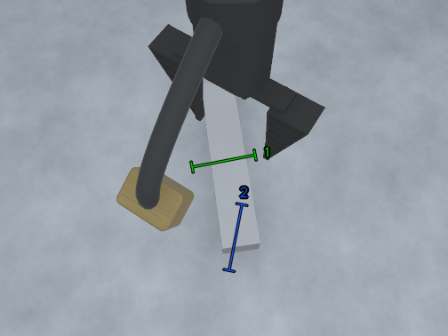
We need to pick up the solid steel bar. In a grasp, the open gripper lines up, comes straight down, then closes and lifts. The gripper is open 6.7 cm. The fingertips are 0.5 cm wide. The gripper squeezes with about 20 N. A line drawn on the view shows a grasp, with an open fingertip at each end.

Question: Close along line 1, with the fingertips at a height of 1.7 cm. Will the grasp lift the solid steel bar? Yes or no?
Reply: Yes
